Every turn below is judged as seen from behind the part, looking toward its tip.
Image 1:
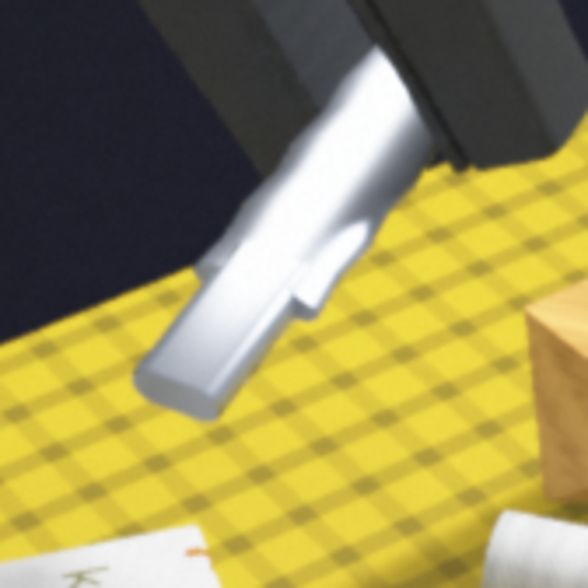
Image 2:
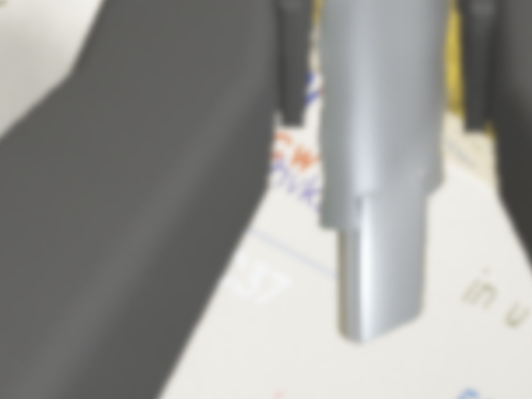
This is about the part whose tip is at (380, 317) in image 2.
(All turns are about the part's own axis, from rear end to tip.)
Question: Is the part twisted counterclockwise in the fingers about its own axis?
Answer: yes
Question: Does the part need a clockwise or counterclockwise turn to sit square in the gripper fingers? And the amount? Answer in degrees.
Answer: clockwise, 32°
